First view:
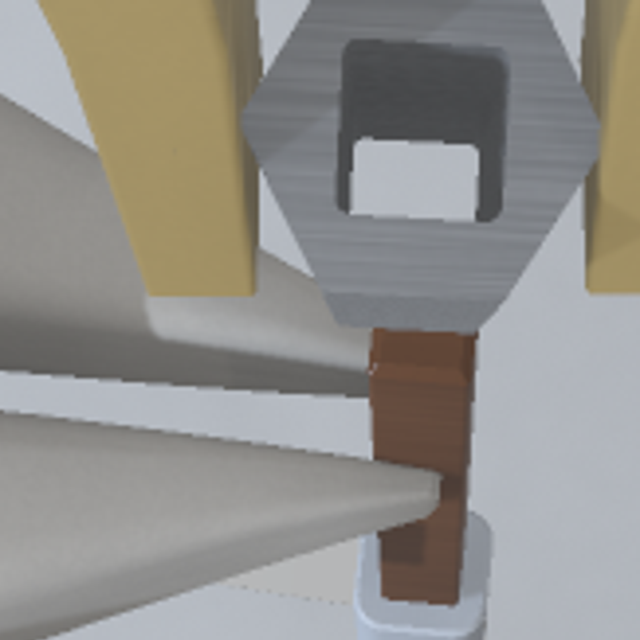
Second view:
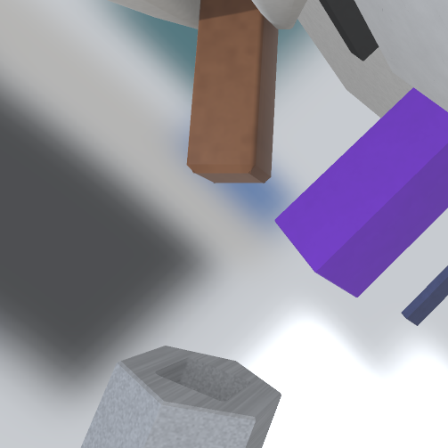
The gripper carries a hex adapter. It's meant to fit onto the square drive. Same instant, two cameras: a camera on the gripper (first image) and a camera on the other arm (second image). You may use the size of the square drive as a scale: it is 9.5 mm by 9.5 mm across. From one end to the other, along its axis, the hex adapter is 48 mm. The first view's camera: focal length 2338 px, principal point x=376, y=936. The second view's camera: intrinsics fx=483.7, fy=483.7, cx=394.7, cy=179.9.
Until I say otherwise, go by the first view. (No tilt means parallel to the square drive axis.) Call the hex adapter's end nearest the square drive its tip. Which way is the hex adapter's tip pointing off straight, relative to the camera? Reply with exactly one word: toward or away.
away
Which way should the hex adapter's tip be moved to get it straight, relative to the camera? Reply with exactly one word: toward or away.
toward
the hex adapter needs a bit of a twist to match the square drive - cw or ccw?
cw
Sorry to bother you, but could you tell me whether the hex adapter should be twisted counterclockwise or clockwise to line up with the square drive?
Clockwise
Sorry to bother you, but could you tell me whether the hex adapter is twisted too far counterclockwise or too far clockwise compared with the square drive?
Counterclockwise
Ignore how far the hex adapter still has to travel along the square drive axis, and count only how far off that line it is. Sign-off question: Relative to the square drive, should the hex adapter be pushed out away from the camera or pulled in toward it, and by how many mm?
Out away from the camera, 1 mm
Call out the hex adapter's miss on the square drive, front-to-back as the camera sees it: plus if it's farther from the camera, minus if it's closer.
-1 mm
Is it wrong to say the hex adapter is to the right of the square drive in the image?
Yes
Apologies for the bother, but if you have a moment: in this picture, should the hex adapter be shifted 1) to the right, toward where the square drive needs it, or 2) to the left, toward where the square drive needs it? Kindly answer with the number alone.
1
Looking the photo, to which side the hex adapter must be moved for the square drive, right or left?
Right
